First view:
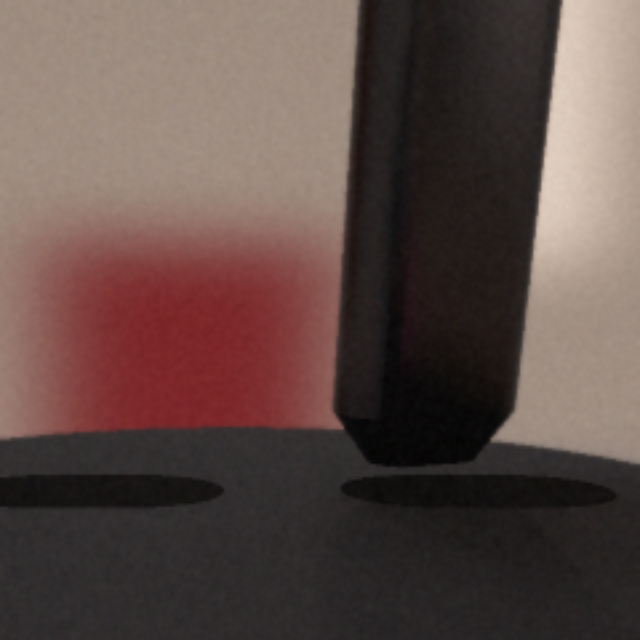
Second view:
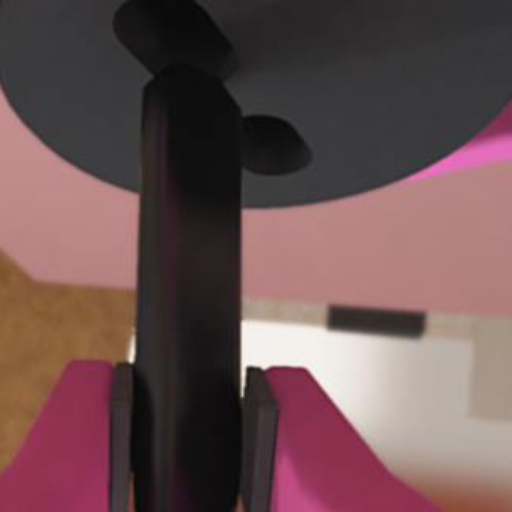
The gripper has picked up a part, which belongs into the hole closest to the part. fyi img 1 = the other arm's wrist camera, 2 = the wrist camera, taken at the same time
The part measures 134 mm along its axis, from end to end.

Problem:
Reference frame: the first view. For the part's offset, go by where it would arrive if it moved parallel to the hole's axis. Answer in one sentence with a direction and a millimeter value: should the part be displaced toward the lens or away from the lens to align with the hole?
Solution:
It should be displaced 1 mm away from the lens.

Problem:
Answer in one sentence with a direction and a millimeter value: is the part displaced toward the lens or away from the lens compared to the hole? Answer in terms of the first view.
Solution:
It is displaced 1 mm toward the lens.

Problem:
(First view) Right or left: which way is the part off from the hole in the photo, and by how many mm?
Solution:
Left, 5 mm

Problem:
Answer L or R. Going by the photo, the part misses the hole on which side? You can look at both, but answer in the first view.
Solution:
L

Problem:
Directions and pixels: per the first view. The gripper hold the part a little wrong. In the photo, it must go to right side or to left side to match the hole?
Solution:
Right side

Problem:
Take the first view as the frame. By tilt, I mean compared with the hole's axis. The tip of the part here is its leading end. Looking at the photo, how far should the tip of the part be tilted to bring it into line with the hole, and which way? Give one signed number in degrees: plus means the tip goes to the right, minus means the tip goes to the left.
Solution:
2°

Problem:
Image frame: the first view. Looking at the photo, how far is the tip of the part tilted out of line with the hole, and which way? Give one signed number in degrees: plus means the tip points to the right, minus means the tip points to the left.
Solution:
-2°

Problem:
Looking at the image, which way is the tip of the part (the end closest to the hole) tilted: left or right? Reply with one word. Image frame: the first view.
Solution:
left
